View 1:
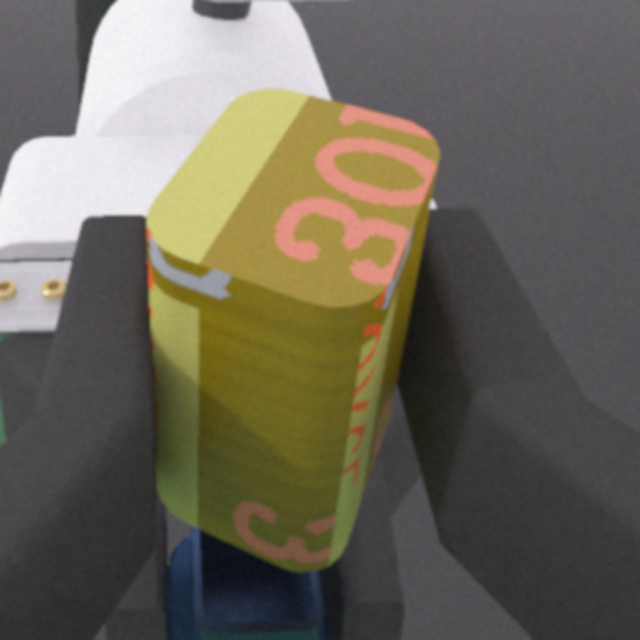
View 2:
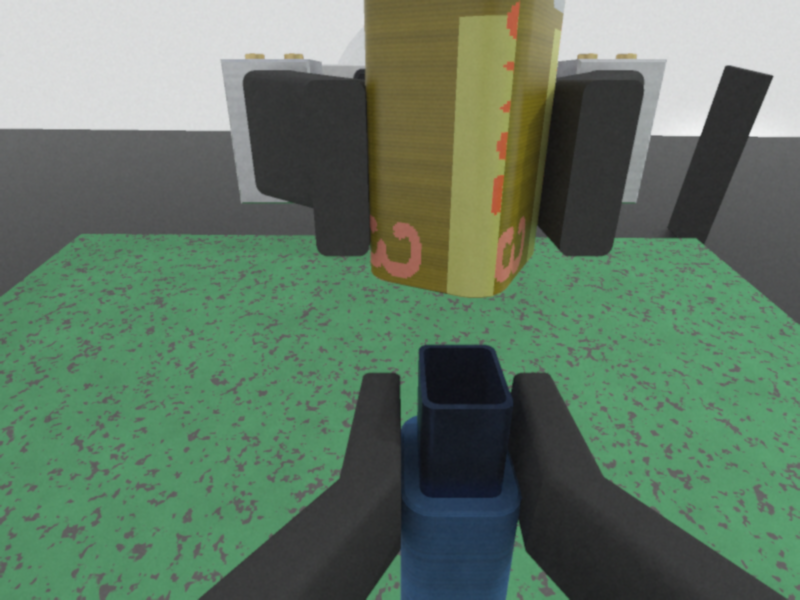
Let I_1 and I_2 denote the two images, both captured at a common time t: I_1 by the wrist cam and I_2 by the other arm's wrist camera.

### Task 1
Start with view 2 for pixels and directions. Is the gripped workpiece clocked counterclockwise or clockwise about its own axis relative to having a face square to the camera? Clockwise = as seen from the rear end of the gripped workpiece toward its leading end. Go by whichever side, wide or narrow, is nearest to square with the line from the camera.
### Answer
clockwise
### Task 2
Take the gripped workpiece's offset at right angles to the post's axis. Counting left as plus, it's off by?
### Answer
1.9 mm
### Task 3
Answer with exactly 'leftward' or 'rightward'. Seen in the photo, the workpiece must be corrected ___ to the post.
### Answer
rightward
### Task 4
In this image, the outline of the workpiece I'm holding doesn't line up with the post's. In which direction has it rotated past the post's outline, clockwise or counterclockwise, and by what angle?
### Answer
Clockwise, 27°.
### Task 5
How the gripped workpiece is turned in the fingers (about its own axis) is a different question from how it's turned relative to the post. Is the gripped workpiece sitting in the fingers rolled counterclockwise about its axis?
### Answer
no
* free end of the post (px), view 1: (252, 545)
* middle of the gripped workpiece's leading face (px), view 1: (278, 440)
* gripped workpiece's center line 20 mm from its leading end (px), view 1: (289, 305)
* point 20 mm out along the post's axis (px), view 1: (259, 437)
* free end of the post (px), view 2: (461, 373)
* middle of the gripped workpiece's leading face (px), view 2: (456, 261)
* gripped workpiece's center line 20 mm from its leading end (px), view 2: (464, 116)
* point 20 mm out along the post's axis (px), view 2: (469, 259)
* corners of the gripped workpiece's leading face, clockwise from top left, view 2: (358, 277), (430, 231), (539, 247), (494, 305)
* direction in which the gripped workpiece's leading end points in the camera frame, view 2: [0.00, 0.91, 0.42]
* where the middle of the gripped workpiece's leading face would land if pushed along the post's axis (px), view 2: (450, 372)
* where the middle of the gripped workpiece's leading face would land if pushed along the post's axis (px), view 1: (269, 546)
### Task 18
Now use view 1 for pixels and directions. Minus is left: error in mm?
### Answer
1.9 mm
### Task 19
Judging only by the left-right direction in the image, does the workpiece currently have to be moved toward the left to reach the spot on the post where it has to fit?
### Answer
Yes
